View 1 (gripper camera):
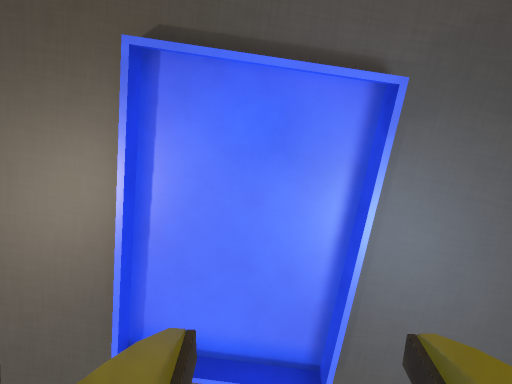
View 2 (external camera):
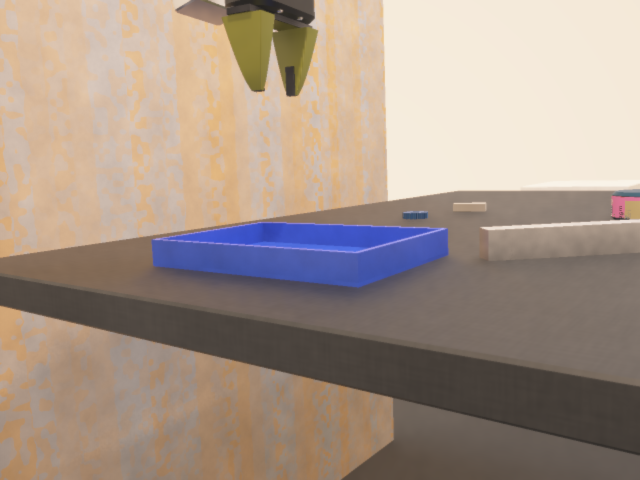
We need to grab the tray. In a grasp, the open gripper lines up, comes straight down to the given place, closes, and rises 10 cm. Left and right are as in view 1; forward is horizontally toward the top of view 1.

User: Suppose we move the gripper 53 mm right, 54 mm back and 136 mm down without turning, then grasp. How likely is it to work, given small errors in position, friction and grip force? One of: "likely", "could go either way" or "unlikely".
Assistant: likely

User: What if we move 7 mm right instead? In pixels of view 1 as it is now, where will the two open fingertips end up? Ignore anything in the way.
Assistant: (226, 344) and (434, 349)

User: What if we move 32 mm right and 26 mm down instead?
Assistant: (315, 287) and (477, 290)

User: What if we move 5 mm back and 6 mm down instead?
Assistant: (201, 344) and (392, 348)

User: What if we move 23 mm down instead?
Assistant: (210, 291) and (374, 294)
